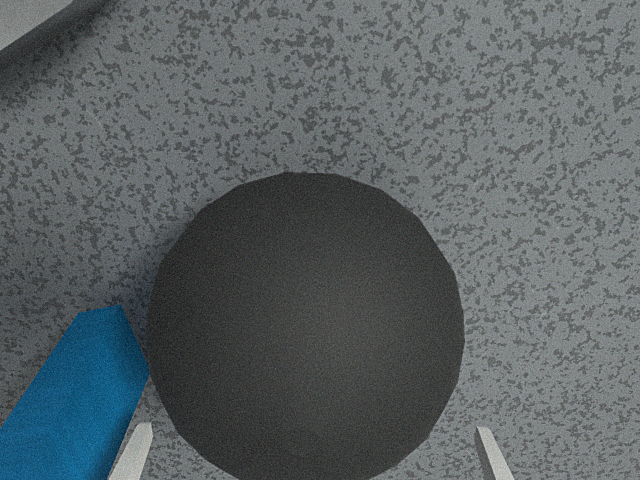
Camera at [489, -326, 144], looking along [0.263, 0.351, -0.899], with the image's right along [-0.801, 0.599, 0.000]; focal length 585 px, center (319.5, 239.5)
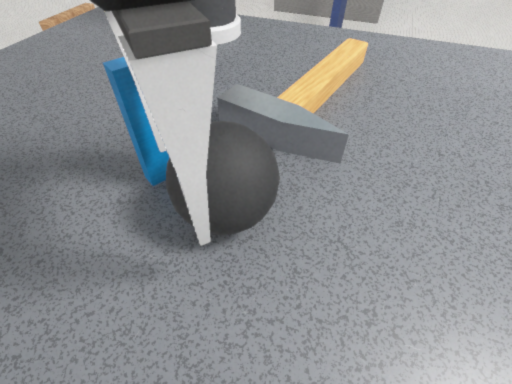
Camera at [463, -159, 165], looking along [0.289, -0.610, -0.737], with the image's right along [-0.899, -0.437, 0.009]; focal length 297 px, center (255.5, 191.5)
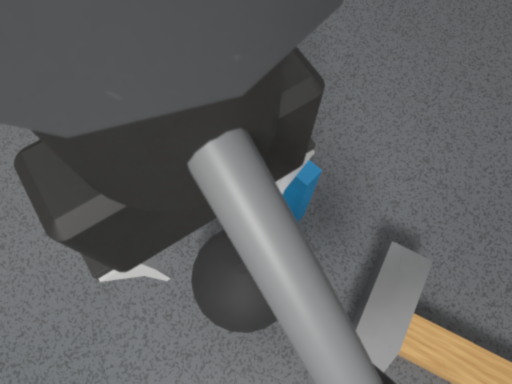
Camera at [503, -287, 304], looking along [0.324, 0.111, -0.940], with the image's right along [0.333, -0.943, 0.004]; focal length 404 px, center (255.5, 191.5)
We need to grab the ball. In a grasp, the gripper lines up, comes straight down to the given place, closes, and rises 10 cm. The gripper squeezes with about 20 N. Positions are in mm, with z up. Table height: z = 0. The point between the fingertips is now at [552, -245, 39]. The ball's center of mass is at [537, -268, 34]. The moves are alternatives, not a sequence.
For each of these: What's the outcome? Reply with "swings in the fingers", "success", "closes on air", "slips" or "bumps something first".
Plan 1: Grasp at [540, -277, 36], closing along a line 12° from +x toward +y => success
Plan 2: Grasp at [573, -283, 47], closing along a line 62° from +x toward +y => closes on air
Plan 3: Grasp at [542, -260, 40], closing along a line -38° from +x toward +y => success
